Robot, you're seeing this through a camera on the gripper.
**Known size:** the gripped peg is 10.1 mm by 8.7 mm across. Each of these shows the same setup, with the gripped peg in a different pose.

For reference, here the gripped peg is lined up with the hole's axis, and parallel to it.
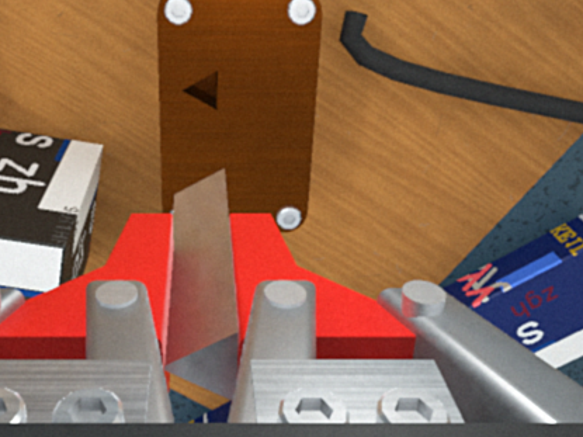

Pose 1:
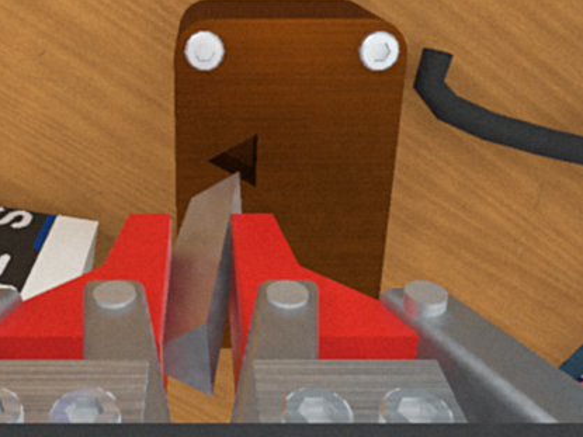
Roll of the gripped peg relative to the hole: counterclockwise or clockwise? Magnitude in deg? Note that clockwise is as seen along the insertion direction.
Counterclockwise, 4°

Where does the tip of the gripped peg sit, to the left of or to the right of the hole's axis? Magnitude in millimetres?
Left, 4 mm

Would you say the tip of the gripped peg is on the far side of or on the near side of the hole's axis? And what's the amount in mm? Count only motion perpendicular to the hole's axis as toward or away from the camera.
Far side, 3 mm

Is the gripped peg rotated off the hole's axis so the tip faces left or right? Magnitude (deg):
Right, 8°
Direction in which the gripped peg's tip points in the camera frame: [0.14, -0.36, 0.92]

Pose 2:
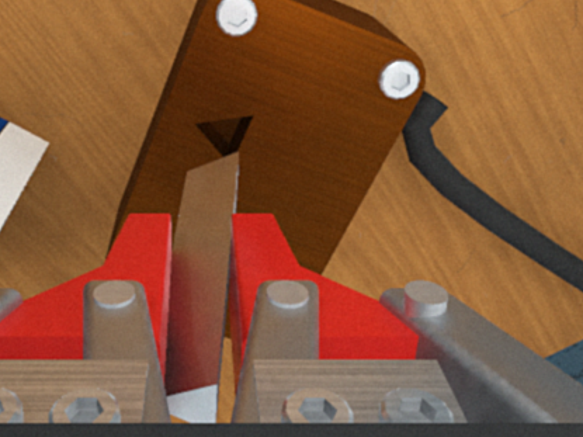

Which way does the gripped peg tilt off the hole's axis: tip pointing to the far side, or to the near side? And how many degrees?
Near side, 13°

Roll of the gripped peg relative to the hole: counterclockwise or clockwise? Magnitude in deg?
Counterclockwise, 20°

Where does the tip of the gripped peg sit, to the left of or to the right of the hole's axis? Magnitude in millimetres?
Left, 1 mm

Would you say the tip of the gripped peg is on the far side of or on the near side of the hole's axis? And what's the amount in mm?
Far side, 3 mm

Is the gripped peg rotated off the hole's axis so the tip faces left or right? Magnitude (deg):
Right, 7°
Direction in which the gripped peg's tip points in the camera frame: [0.10, -0.60, 0.79]

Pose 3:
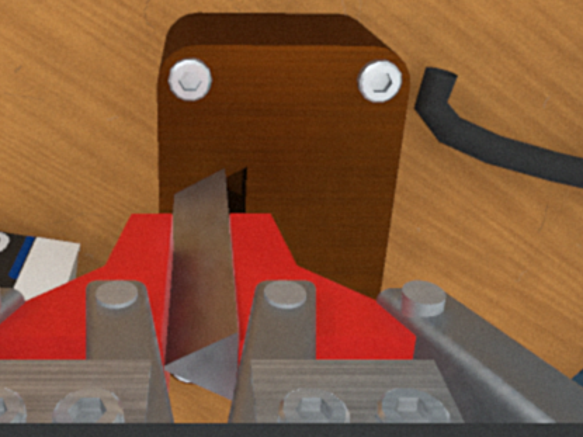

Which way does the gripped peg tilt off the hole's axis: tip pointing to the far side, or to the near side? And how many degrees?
0°

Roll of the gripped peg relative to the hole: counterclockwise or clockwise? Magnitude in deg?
Counterclockwise, 1°

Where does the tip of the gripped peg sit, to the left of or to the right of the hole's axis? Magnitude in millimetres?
Left, 4 mm

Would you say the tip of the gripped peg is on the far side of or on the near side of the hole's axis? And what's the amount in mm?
0 mm

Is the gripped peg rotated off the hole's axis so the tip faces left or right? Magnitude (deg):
0°
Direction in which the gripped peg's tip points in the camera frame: [0.00, -0.40, 0.92]

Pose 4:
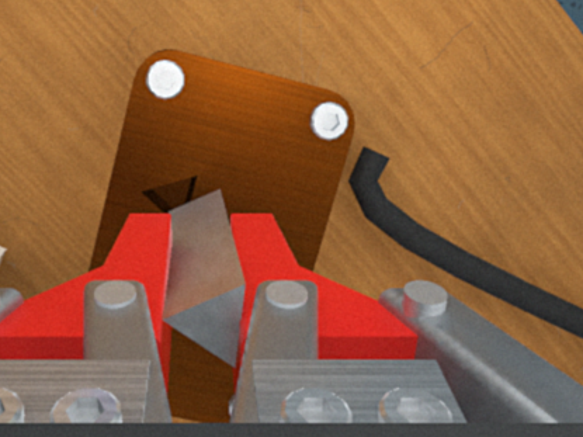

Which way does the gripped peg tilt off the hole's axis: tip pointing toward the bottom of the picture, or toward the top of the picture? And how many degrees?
Up, 1°

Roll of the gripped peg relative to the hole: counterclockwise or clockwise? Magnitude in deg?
Counterclockwise, 8°

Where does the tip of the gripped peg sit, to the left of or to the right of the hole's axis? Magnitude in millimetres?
Right, 5 mm

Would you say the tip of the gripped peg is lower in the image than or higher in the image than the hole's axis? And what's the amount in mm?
Lower, 2 mm

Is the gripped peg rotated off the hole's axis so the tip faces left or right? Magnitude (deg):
Right, 1°
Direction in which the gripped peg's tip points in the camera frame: [-0.03, -0.19, 0.98]

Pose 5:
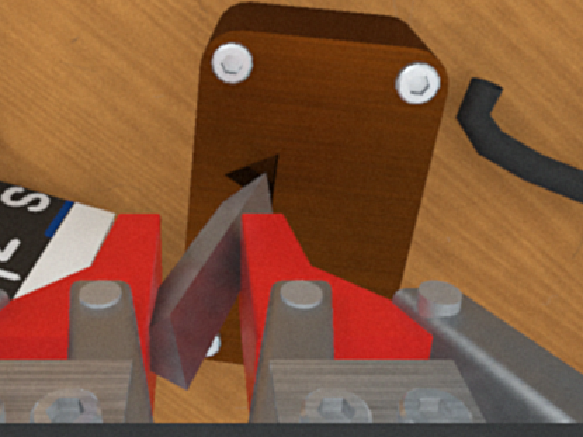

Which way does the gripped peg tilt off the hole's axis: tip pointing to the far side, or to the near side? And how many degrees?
Far side, 2°

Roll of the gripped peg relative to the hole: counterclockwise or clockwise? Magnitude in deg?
Counterclockwise, 16°

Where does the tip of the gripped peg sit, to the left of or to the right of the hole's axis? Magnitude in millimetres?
0 mm

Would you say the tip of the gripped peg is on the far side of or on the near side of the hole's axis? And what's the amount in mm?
Far side, 2 mm

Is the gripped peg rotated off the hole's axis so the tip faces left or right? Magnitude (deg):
Right, 13°
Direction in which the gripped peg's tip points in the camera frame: [0.33, -0.34, 0.88]

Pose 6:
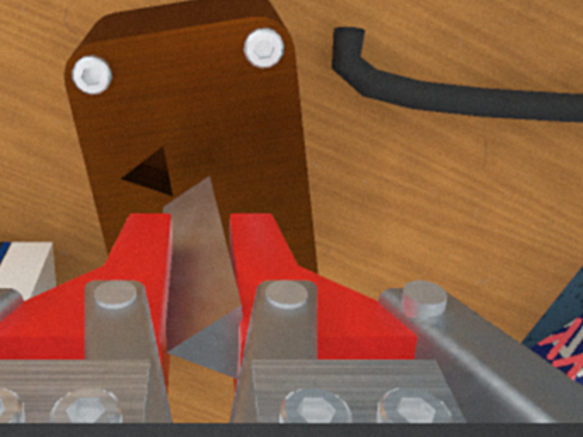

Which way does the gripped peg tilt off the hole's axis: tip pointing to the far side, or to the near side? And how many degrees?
Far side, 6°

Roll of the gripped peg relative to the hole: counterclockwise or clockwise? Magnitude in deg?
Clockwise, 5°

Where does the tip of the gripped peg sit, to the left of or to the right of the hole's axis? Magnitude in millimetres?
Right, 8 mm

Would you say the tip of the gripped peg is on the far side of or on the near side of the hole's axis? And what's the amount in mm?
0 mm

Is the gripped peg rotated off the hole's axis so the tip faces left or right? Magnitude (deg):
Left, 3°
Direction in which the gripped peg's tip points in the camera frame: [-0.07, -0.30, 0.95]

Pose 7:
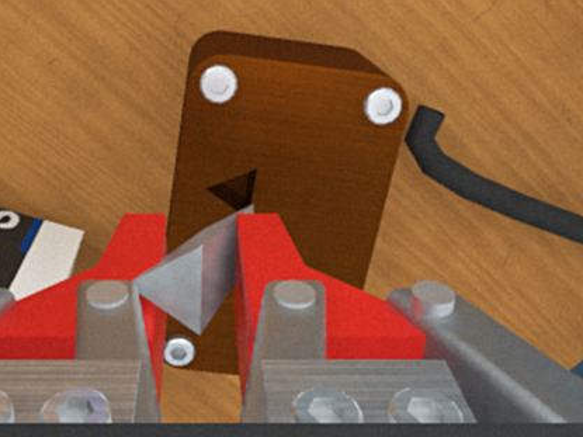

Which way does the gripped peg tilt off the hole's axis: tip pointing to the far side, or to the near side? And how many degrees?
Far side, 19°

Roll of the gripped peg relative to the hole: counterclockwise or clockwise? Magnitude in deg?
Counterclockwise, 8°

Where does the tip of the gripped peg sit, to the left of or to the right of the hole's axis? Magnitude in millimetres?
Left, 1 mm

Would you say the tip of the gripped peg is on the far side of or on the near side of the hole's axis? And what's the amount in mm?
Far side, 2 mm

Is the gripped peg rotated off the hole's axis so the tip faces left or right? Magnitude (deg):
Right, 10°
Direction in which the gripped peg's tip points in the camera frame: [0.21, -0.04, 0.98]
